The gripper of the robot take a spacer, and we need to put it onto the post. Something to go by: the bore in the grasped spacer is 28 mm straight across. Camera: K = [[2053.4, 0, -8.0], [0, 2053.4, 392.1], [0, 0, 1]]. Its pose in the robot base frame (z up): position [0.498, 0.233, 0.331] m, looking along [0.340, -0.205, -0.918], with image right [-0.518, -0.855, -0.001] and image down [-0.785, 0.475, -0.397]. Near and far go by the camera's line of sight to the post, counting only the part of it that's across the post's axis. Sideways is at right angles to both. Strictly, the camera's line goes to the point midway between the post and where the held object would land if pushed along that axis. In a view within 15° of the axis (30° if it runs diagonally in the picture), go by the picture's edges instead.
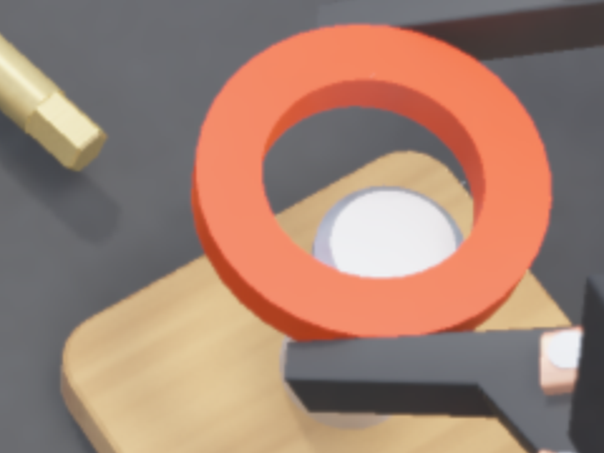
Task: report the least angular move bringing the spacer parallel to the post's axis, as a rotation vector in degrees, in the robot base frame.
[0, 1, 0]
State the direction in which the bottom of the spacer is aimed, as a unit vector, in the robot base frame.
[0.01, 0.00, -1.00]
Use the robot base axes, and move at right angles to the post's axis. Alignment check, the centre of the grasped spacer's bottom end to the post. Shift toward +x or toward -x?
-x
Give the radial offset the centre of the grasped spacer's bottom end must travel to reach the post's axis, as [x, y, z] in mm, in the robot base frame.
[-5.1, -2.3, 0.0]
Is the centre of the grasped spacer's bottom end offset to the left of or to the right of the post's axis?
Left
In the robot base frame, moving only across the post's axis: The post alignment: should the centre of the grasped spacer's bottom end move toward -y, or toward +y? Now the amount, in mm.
-y, 2.3 mm
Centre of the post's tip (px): (393, 245)
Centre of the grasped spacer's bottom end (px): (363, 201)
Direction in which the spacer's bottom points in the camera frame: [-0.01, 0.39, 0.92]
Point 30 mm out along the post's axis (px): (439, 126)
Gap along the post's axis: 6.2 mm
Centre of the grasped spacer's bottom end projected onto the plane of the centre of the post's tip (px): (356, 223)
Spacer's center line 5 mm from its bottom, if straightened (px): (370, 181)
